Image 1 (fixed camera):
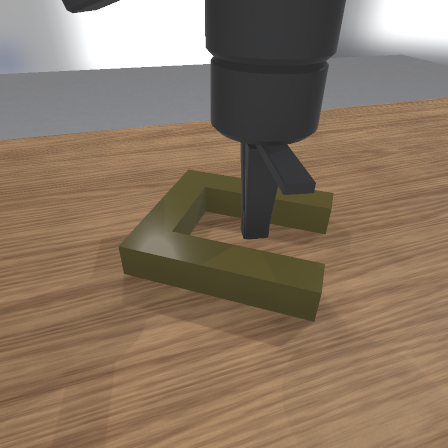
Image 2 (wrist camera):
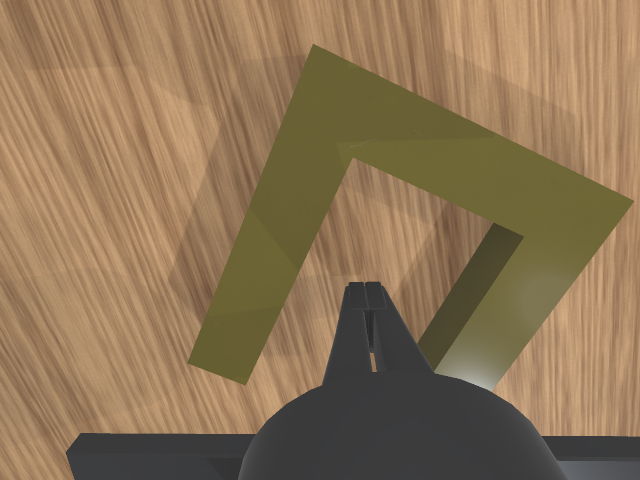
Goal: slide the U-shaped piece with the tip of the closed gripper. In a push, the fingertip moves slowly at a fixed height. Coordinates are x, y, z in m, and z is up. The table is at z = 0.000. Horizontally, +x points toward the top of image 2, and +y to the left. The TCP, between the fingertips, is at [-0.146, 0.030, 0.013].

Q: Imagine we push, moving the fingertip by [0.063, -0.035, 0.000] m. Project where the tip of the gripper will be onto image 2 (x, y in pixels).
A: [477, 136]

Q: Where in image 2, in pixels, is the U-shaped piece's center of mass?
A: [396, 254]

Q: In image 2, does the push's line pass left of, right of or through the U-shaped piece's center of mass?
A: Through it

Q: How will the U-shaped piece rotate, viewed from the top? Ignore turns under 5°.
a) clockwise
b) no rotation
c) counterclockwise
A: b
